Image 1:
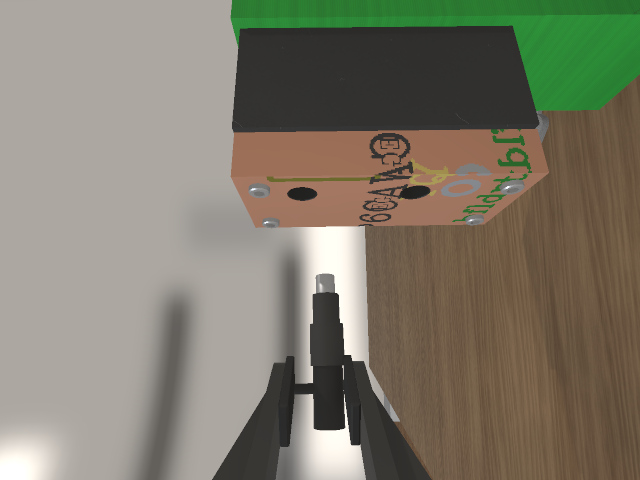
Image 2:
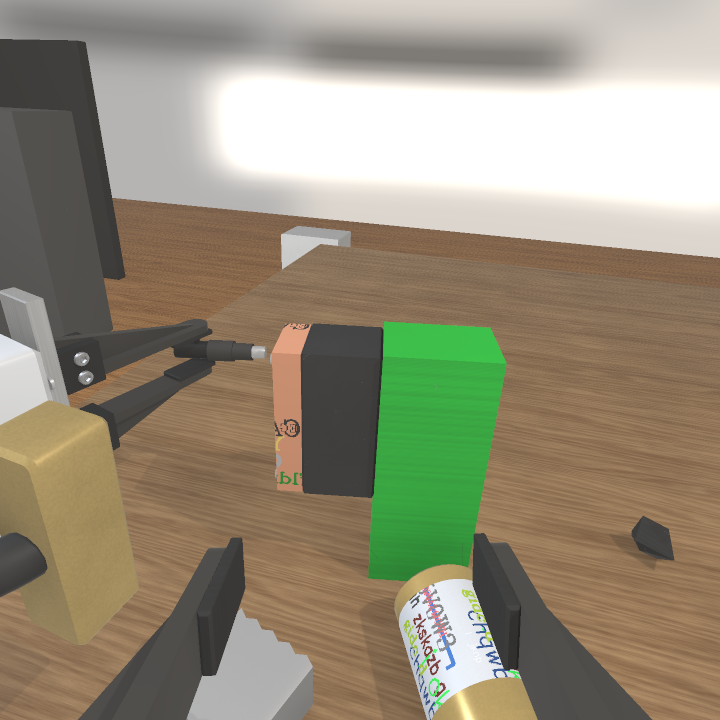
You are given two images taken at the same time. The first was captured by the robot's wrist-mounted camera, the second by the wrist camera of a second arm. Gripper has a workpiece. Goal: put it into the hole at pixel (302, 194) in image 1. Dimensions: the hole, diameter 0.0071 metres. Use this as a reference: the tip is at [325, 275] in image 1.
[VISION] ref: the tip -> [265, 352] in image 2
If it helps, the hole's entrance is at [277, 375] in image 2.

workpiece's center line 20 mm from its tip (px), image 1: [326, 338]
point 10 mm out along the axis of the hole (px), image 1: [302, 232]
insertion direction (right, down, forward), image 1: [-0.02, -0.95, 0.33]
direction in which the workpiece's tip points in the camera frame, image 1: [-0.02, -0.94, 0.34]
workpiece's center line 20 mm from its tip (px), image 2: [225, 350]
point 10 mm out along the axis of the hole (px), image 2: [254, 374]
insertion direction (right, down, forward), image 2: [1.00, 0.06, -0.03]
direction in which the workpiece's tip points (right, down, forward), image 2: [1.00, 0.04, -0.01]
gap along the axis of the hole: 12.9 mm
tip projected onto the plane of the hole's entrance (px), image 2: [291, 354]
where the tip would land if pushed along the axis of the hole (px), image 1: [324, 239]

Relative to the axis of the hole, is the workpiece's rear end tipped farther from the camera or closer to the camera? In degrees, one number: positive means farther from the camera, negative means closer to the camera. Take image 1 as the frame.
-1.2

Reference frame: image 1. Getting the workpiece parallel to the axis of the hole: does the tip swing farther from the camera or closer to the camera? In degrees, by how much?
1.2° closer

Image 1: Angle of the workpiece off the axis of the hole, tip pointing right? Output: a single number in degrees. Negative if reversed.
-0.4

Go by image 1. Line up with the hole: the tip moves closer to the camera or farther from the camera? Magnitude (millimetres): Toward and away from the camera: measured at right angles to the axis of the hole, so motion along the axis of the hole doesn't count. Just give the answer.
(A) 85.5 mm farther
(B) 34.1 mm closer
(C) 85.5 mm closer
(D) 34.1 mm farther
B

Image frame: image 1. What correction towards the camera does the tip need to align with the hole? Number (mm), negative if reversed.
34.1

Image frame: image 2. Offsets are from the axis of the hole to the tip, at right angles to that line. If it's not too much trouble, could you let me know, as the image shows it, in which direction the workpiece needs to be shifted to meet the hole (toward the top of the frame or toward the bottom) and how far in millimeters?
Toward the bottom of the frame, 10.5 mm

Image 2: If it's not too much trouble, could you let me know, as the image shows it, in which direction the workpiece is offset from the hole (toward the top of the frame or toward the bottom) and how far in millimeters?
Toward the top of the frame, 10.5 mm
